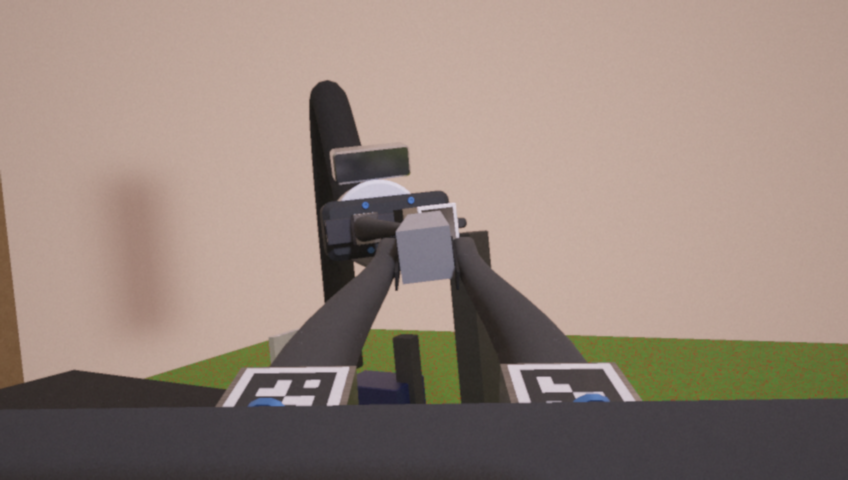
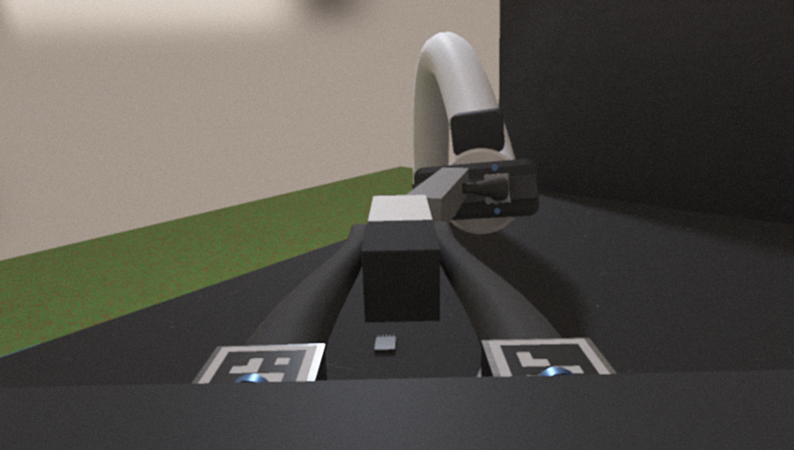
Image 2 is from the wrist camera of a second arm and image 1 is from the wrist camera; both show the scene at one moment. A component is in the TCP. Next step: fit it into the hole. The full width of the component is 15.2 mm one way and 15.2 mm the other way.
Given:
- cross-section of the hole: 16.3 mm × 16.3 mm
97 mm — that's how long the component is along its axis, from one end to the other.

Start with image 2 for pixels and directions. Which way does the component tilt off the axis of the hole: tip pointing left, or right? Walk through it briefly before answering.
Tip at (422, 216)
50 mm back along its center line: (442, 194)
If it were straight, that would be at (417, 191)
The difference has a component of 24.8 px right
At about 2.02 px/mm, that's 24.8 / 2.02 = 12.3 mm
Its tail end leans asin(12.3 / 50) = 14° that way, so its tip points left
Answer: left
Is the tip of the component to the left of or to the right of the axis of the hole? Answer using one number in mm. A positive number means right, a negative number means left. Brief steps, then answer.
Tip at (422, 216), hole at (400, 220)
Gap along the axis ≈ 8.0 mm
Pushed straight in, it lands at (423, 221)
Its miss has a component of 22.8 px right
Scale that way ≈ 2.62 px/mm
Offset = 22.8 / 2.62 = 8.7 mm
Answer: +8.7
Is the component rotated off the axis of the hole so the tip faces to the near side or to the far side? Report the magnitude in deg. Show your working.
Tip at (422, 216)
50 mm back along its center line: (442, 194)
If it were straight, that would be at (417, 191)
The difference has a component of 5.8 px to the far side
At about 1.98 px/mm, that's 5.8 / 1.98 = 2.9 mm
Its tail end leans asin(2.9 / 50) = 3° that way, so its tip points to the near side
Answer: 3° to the near side
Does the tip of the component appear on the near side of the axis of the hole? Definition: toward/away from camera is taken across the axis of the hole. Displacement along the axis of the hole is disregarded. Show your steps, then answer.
Image 2: tip at (422, 216), hole at (400, 220)
Image 1: tip at (425, 228), hole at (438, 224)
Let g be the gap along the axis, d the offset away from image 2's camera, and s the offset to the right in image 2
s ≈ 8.7 mm
In image 2 it looks 1.3 mm out along the axis: 0.26 g - 0.96 d + 0.09 s = 1.3
In image 1 it looks -6.1 mm out along the axis: 0.27 g + 0.04 d - 0.96 s = -6.1
Solving: g = 8.1 mm, d = 1.7 mm
Answer: no
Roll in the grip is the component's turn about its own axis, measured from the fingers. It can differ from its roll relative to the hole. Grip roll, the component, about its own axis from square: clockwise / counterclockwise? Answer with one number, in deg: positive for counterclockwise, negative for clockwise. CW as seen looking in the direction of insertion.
+6
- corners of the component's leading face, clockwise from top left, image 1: (407, 214), (439, 210), (443, 242), (411, 246)
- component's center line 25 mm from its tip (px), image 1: (425, 233)
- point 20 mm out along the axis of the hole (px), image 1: (450, 225)
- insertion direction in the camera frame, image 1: [-0.24, -0.03, 0.97]
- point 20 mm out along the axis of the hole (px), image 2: (399, 208)
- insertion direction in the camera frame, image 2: [0.00, 0.27, -0.96]
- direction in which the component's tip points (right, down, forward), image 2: [-0.25, 0.23, -0.94]
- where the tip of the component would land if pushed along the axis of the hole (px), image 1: (421, 228)
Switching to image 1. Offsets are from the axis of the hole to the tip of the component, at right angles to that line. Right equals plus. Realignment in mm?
8.6 mm
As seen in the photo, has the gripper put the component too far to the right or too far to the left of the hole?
It has put it too far to the left.
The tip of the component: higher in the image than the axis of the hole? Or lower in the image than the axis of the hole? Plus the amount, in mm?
1.8 mm lower
